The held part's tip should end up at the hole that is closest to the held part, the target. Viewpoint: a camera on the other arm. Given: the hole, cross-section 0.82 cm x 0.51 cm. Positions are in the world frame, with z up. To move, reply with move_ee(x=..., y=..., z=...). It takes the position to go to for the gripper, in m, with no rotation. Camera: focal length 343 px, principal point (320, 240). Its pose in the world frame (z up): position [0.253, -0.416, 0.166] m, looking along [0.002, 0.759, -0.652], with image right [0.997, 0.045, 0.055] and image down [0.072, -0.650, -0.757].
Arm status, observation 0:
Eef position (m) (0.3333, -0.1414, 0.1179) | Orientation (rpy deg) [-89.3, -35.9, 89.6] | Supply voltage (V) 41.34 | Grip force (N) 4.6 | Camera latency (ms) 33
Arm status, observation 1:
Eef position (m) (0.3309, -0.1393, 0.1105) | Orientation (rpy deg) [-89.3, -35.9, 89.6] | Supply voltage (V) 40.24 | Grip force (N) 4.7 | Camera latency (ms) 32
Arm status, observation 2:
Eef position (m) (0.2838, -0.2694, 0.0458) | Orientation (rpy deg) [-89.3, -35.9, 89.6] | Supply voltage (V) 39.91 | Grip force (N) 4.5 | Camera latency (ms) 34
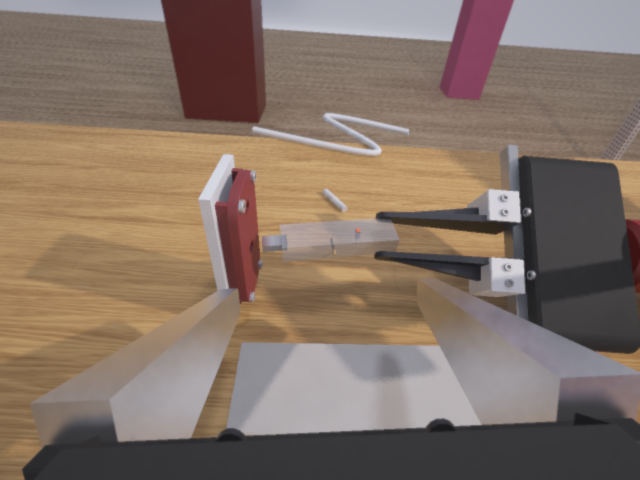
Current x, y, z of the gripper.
(0.2838, -0.2694, 0.0458)
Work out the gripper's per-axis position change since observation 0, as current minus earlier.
(-0.0495, -0.1280, -0.0721)
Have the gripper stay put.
move_ee(x=0.2838, y=-0.2694, z=0.0458)
